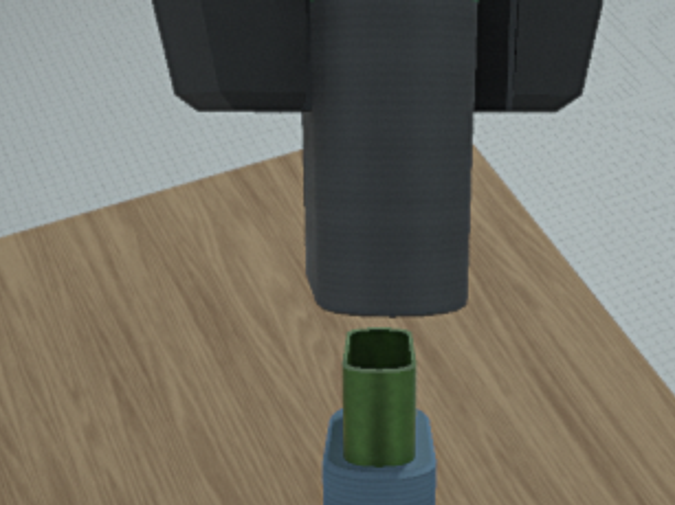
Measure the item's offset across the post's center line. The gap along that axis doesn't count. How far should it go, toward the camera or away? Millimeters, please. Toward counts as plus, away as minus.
-14.1 mm
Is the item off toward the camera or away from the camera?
toward the camera
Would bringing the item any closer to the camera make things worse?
Yes
